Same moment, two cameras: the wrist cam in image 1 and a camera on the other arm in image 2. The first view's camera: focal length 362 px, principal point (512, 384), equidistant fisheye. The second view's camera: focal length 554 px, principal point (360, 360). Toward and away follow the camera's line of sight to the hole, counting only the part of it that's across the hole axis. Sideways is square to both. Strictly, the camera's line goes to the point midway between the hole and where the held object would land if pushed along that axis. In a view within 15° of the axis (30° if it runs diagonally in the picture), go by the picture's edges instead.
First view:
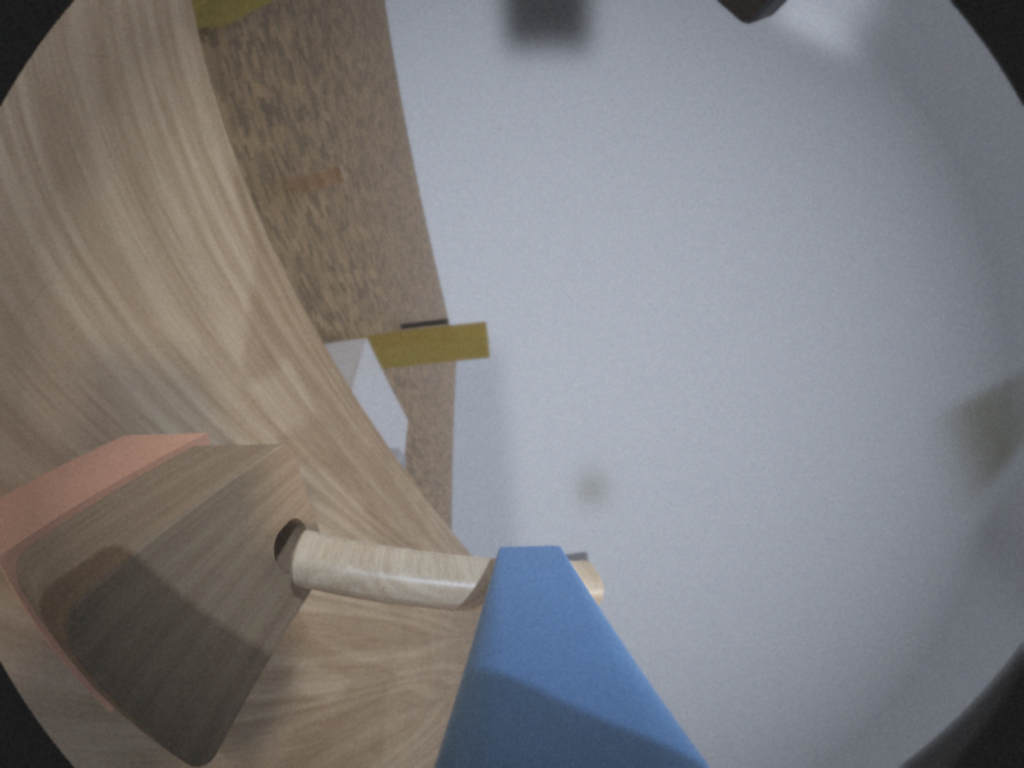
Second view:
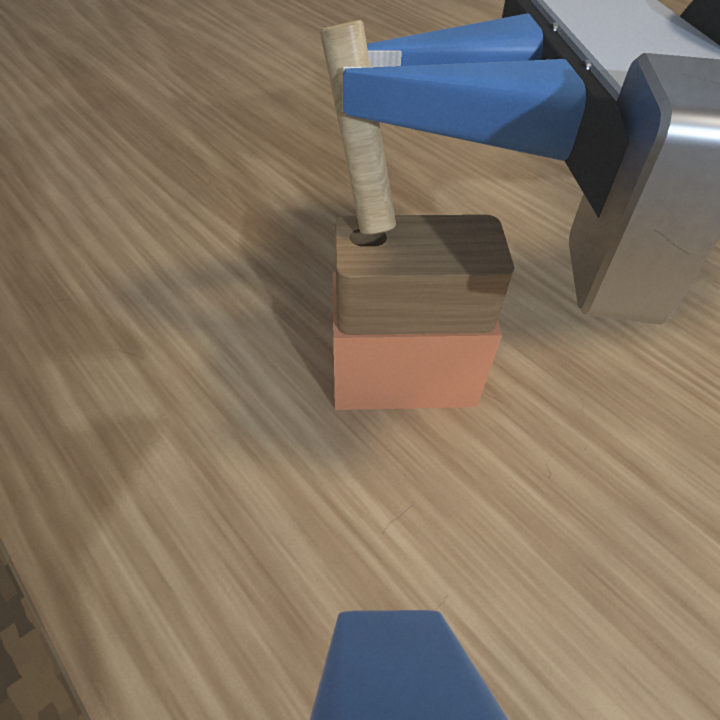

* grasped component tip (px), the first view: (298, 556)
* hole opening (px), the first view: (292, 545)
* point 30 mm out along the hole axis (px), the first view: (417, 552)
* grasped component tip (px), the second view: (378, 229)
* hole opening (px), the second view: (368, 237)
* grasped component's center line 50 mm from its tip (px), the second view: (351, 84)
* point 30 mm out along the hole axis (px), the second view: (371, 167)
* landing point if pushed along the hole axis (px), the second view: (377, 237)
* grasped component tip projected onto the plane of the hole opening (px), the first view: (284, 554)
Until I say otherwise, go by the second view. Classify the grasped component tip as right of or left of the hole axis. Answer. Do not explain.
right
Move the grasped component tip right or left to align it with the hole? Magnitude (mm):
left, 3.6 mm
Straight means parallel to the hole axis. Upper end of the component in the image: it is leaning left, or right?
left
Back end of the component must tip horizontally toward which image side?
Right
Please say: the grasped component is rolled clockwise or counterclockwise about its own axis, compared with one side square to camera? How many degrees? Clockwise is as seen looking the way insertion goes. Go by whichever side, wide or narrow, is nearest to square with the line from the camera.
clockwise, 1°
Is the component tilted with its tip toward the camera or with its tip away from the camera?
It's tilted 18° with its tip toward the camera.
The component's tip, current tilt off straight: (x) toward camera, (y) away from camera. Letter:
x
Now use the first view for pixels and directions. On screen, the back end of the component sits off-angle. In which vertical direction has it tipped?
Down
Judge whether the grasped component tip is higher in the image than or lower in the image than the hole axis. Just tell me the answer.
lower
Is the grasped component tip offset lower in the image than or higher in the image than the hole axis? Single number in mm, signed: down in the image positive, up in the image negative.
2.3
